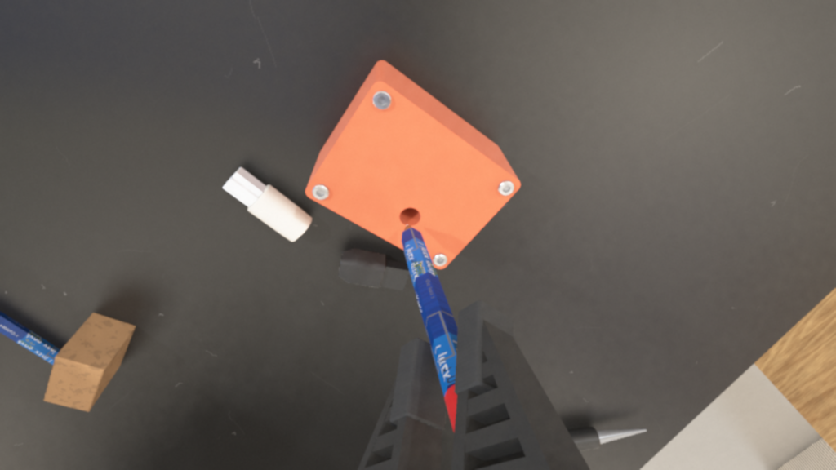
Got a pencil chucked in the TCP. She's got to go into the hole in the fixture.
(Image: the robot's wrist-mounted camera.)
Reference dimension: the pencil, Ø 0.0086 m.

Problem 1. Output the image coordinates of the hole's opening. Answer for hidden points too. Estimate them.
(410, 216)
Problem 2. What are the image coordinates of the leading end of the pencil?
(407, 225)
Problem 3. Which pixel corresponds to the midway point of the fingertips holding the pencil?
(453, 333)
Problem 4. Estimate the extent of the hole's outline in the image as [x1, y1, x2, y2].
[399, 207, 420, 225]
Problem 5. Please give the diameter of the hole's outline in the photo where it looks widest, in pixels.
21 px
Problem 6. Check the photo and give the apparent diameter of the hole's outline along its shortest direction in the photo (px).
18 px
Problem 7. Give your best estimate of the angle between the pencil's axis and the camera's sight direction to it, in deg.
27 deg
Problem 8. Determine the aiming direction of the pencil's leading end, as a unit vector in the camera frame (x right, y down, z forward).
[-0.18, -0.45, 0.87]
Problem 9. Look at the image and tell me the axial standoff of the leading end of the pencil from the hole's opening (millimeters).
9 mm
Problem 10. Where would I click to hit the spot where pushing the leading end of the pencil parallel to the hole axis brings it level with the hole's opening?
(406, 214)
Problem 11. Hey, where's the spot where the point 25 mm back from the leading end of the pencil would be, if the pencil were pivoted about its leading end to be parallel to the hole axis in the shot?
(409, 261)
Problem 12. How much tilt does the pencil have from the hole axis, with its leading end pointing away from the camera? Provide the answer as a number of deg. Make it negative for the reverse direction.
+6
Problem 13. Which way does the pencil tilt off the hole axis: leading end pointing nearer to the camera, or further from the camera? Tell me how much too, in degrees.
Further, 6 deg
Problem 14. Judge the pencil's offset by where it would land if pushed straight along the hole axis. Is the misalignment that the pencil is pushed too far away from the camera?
No
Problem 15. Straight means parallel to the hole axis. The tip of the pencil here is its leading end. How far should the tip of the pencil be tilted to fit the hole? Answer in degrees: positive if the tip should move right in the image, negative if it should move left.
+7°
